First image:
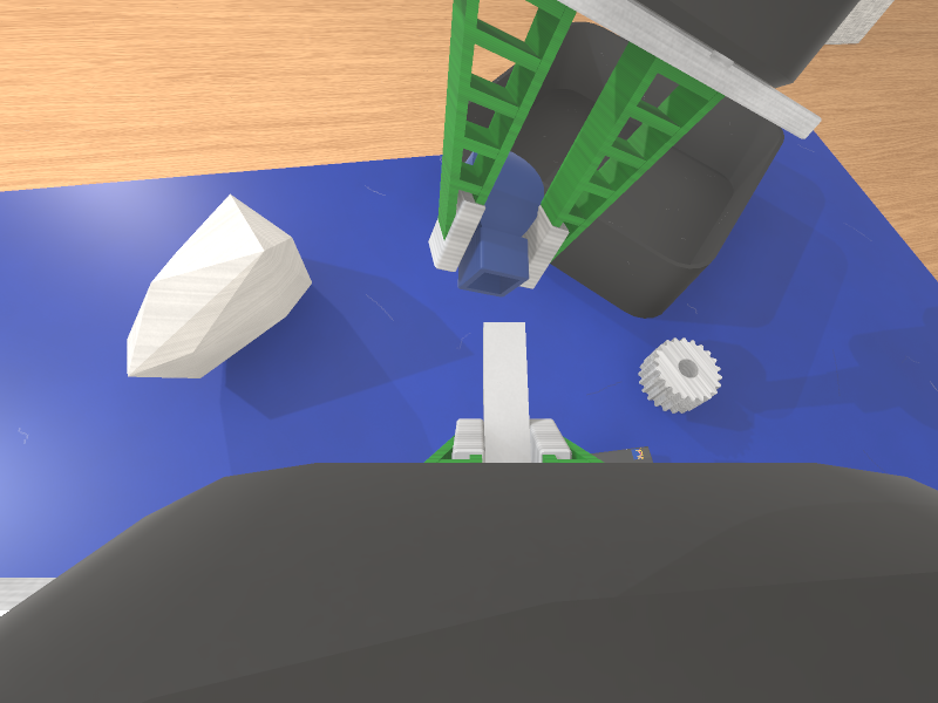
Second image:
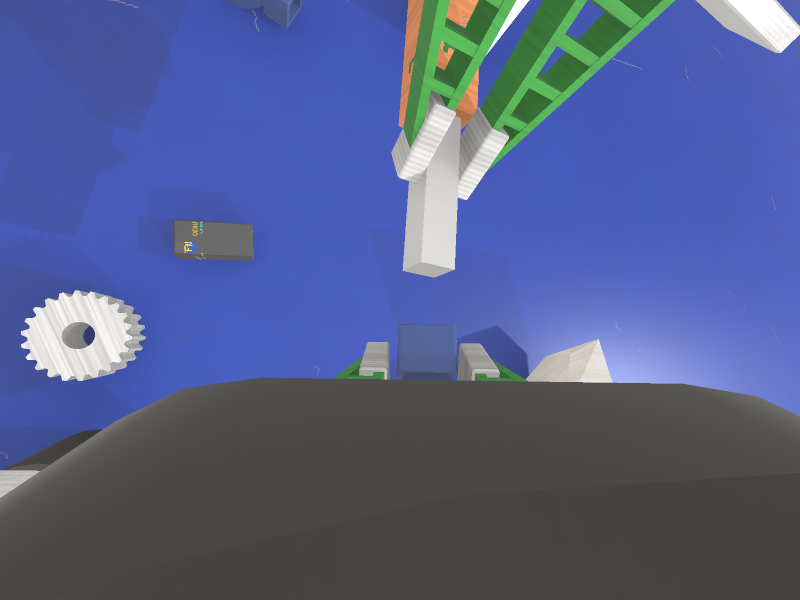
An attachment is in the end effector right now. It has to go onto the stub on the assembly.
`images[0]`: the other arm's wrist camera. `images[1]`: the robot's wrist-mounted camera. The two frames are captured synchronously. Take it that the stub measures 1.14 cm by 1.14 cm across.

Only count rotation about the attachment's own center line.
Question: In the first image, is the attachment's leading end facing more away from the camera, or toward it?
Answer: toward
